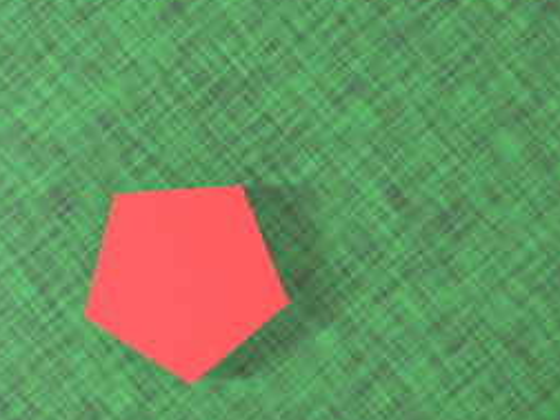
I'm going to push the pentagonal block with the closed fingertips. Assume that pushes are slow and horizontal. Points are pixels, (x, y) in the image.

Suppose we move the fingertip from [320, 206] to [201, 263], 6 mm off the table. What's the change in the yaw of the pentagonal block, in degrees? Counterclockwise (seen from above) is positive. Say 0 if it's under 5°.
0
